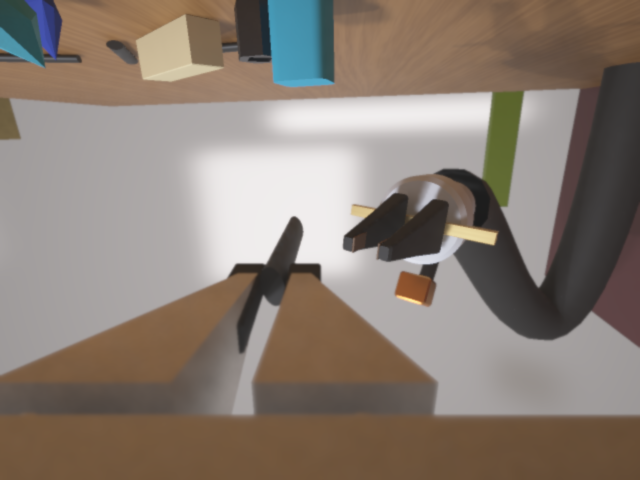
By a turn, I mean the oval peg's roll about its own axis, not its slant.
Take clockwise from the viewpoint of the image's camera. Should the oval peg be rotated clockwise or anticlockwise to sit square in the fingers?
clockwise

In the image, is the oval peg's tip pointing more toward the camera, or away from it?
away
